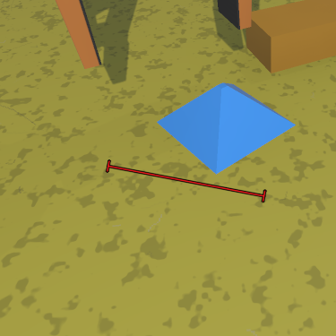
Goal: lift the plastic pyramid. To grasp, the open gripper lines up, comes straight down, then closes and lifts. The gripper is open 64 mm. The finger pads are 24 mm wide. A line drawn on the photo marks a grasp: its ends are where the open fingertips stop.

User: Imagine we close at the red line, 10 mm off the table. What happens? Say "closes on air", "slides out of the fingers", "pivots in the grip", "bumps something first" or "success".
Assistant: closes on air
